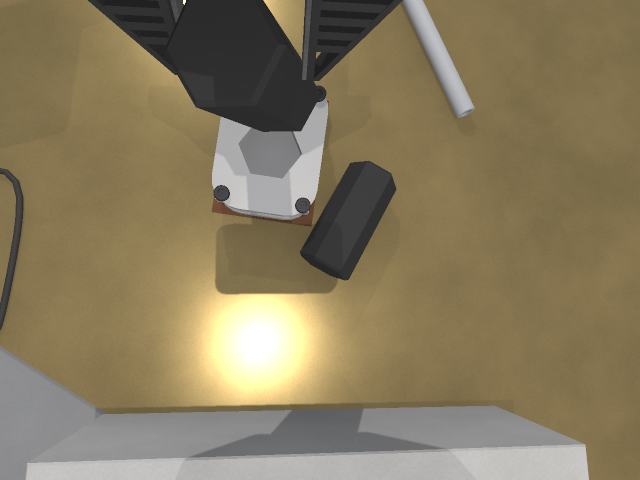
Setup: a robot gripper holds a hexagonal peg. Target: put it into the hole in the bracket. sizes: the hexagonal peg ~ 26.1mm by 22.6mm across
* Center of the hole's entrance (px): [270, 148]
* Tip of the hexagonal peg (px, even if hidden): [282, 96]
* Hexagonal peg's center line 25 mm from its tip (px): [260, 78]
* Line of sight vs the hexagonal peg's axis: 16.5°
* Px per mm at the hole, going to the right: 2.3
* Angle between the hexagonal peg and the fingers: 38.8°
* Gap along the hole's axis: 47.7 mm
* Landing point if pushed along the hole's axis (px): [280, 139]

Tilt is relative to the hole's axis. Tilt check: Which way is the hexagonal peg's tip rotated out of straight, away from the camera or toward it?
The tip is rotated 12.1° away from the camera.

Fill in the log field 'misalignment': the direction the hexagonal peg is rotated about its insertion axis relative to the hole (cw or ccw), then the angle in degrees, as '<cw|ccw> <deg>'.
ccw 7.4

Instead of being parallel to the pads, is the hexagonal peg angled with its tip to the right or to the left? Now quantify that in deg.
13.0° right

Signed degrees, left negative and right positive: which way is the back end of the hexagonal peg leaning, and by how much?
-14.1°

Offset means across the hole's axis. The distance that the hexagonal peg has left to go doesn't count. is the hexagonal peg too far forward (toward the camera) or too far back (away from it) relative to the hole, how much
too far back, 4.4 mm

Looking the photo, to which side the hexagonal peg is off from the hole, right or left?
Right
